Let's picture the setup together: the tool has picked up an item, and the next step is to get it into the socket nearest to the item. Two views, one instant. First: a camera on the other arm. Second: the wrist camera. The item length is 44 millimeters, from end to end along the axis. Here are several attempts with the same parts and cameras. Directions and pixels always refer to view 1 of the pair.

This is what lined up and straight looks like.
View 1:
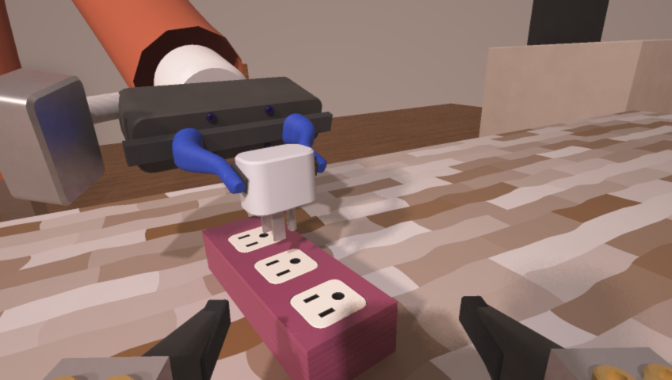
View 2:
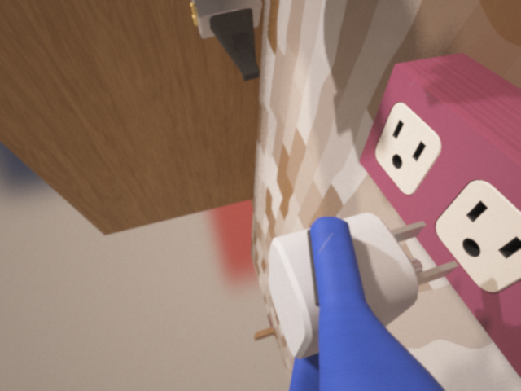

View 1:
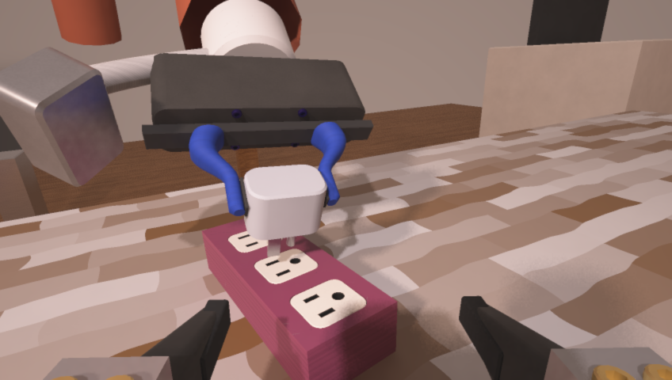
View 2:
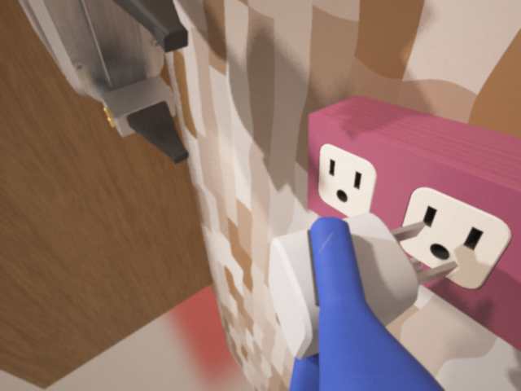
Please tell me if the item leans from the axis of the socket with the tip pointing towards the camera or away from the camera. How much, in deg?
18° away
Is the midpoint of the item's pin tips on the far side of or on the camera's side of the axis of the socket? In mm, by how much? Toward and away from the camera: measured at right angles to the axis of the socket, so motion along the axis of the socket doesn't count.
0.4 mm to the camera's side
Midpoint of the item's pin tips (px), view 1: (280, 245)
